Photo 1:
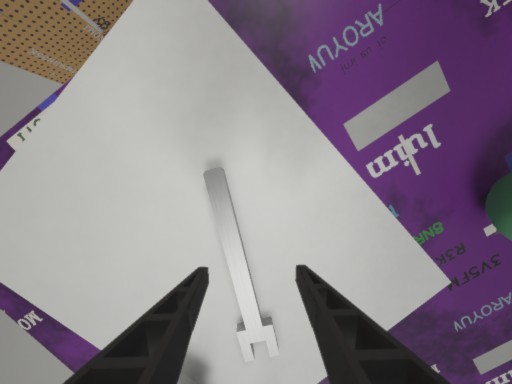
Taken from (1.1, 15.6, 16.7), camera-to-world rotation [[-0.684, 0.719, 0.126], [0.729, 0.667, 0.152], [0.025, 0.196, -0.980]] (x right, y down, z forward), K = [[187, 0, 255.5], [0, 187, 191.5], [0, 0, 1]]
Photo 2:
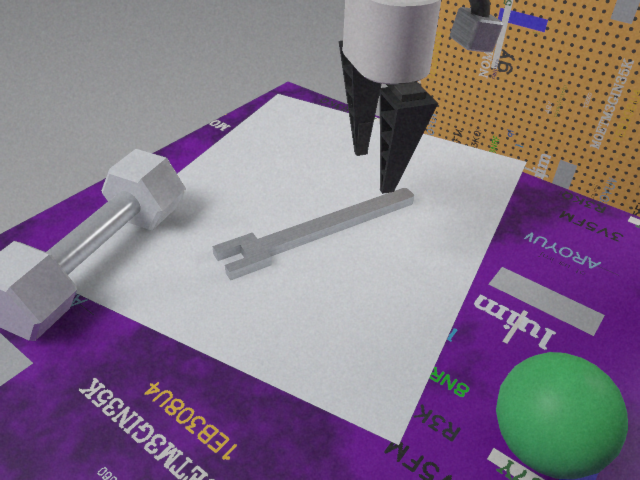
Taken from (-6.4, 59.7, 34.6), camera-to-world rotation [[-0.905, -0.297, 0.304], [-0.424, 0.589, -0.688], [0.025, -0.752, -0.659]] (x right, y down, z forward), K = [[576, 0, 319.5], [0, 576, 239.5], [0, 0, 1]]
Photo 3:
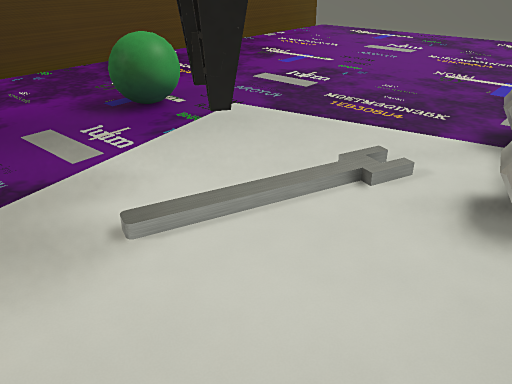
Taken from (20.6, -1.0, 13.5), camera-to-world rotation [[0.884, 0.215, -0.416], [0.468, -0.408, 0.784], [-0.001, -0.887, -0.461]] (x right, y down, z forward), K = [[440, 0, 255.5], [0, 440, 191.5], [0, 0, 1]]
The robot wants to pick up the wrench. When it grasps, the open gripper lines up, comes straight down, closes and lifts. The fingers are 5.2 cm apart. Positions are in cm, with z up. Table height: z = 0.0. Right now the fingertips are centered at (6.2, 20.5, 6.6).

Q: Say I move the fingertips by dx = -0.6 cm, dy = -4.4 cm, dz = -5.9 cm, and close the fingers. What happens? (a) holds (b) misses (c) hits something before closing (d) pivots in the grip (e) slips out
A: d

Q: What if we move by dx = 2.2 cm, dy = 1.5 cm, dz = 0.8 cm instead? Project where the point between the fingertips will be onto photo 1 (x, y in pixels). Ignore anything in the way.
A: (245, 321)

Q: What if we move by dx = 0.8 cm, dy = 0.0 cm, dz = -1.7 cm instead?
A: (244, 265)

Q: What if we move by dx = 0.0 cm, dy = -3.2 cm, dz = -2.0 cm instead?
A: (217, 227)

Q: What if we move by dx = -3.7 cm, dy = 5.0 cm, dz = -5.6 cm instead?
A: (319, 241)
